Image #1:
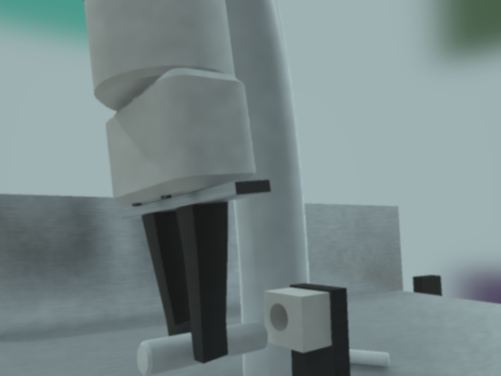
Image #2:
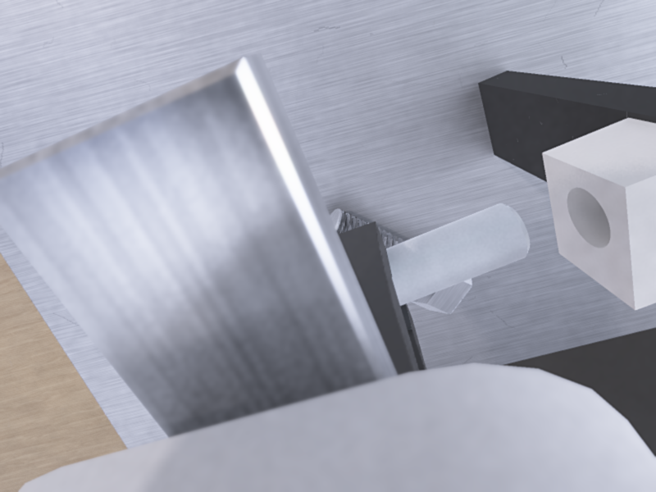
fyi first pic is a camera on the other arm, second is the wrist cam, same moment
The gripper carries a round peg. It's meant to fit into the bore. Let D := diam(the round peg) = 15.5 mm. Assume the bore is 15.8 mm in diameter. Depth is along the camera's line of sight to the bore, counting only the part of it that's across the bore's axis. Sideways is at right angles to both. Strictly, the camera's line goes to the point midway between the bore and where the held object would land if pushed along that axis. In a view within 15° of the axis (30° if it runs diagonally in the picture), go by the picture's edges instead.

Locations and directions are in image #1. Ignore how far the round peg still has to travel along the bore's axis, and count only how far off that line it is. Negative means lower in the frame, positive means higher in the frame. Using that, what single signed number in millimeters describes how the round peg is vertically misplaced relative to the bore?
-7.5 mm
